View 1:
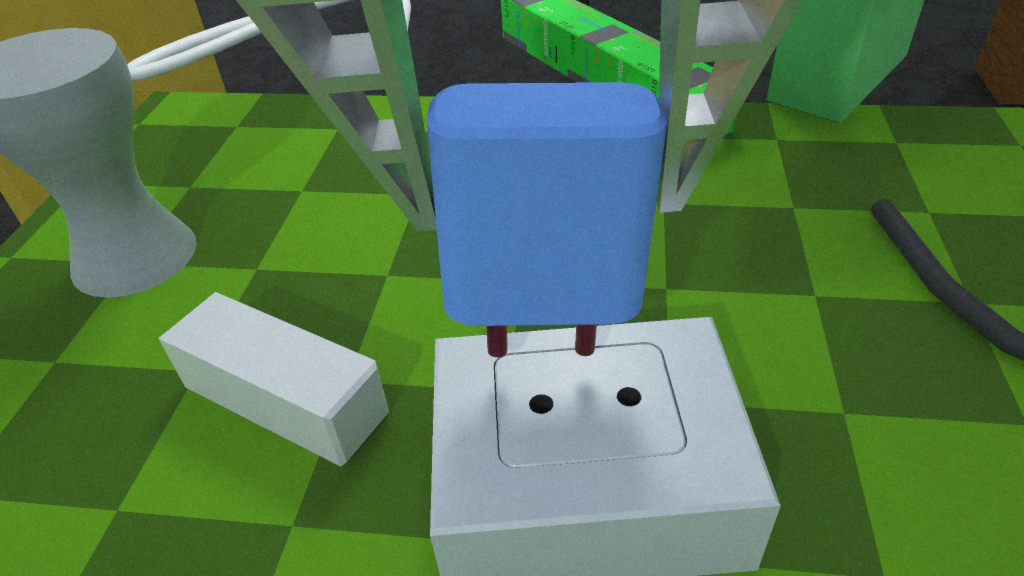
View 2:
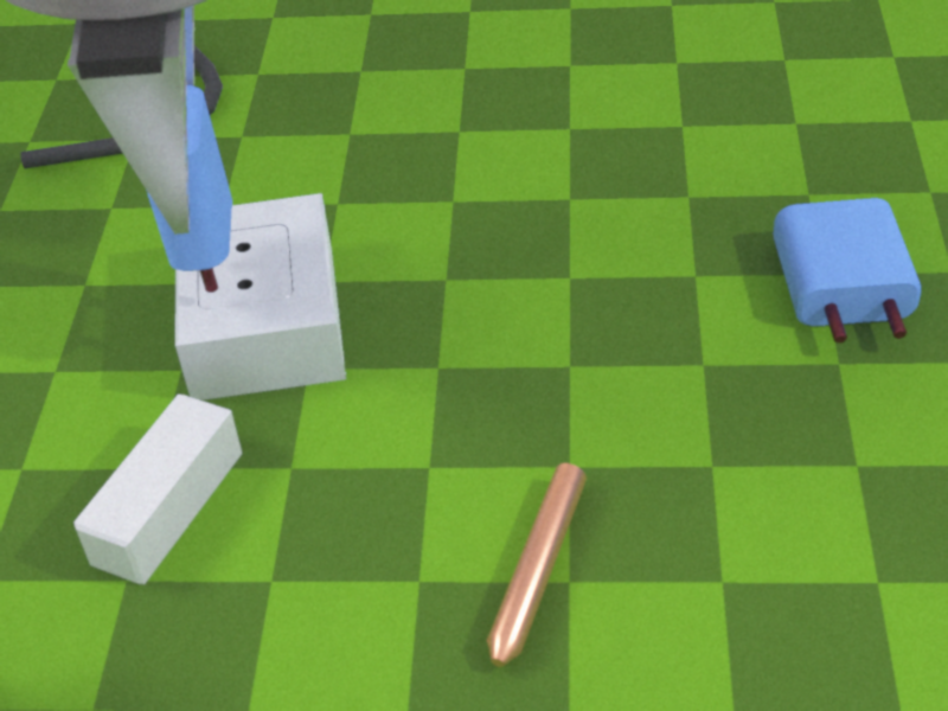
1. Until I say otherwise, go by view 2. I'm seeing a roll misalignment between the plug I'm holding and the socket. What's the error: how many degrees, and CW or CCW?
3° CW
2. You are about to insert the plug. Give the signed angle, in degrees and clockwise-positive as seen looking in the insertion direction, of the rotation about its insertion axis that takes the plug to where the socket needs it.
-3°
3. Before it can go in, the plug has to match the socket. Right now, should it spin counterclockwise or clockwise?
counterclockwise
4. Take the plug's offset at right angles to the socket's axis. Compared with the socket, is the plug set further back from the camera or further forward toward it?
Further forward
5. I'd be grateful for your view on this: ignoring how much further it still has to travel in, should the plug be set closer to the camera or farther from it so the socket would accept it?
farther
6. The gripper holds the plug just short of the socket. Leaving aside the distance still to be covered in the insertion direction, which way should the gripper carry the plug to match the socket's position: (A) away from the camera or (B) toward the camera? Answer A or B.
A
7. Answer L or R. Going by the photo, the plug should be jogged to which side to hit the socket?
R
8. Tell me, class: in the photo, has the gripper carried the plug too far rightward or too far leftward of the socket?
It has carried it too far leftward.
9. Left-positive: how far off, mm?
10 mm
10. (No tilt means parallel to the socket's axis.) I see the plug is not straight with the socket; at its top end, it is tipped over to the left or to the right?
It is tipped to the left.
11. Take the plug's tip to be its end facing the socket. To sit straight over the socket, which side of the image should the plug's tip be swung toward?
Left
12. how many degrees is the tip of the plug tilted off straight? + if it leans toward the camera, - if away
+3°
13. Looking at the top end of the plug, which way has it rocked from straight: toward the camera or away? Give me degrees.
Away from the camera, 3°
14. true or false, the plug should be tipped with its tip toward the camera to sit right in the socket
false
